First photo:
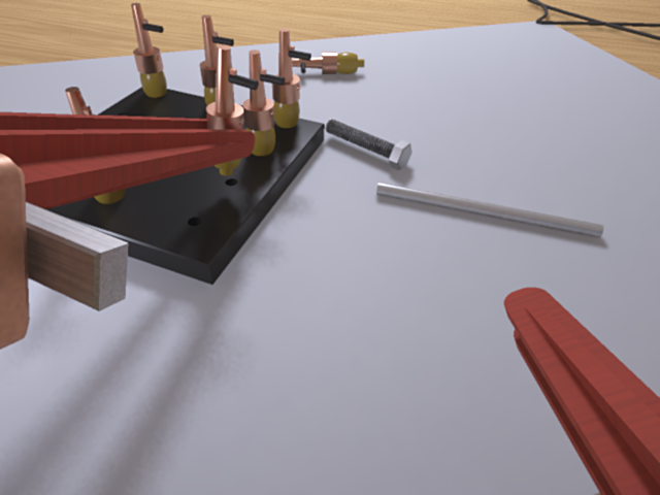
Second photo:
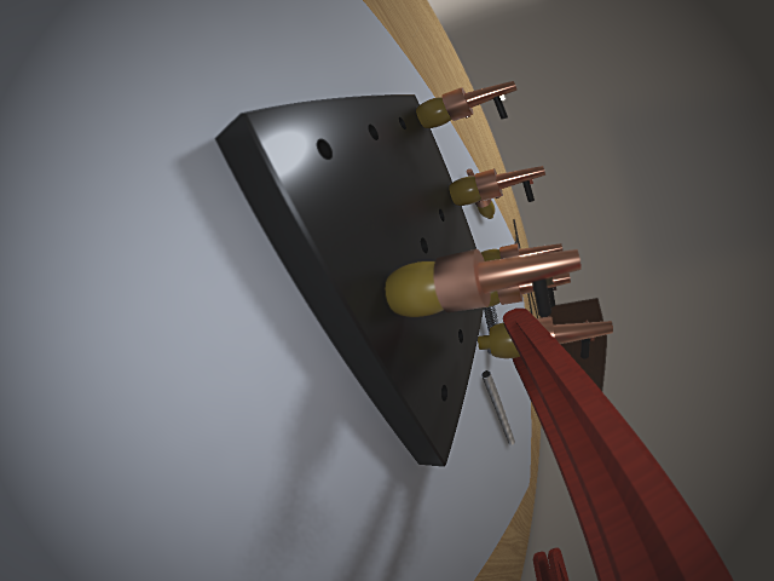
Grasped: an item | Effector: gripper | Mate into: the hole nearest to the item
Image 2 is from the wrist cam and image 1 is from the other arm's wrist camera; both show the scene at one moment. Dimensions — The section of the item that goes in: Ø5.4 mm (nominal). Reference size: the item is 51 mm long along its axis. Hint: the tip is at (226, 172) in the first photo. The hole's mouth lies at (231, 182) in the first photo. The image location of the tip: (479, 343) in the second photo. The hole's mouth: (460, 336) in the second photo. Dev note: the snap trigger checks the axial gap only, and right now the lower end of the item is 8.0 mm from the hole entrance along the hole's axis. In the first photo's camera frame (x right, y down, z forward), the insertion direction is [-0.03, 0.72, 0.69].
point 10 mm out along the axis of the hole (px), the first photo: (228, 162)
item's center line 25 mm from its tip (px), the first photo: (225, 117)
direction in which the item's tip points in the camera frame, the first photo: [-0.12, 0.74, 0.67]
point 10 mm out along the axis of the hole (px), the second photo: (484, 333)
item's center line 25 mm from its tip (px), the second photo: (544, 336)
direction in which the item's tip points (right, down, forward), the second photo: [-0.89, 0.13, 0.43]
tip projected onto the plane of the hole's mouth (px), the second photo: (459, 345)
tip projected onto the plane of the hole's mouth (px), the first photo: (228, 187)

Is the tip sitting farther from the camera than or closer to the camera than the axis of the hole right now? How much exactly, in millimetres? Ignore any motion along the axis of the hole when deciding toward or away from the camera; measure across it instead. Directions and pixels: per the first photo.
4.0 mm closer

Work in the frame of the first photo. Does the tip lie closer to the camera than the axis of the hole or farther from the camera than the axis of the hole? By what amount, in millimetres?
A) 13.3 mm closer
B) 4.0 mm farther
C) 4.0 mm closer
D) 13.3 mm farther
C

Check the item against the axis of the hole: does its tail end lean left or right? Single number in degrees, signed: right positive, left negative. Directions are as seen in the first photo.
+6

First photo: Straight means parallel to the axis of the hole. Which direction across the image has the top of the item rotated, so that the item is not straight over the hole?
Right

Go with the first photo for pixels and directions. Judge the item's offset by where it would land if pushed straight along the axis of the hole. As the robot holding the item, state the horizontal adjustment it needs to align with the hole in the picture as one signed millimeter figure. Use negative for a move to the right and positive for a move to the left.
-1.6 mm

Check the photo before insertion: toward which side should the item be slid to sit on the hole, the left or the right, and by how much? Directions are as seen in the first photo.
The right, 1.6 mm
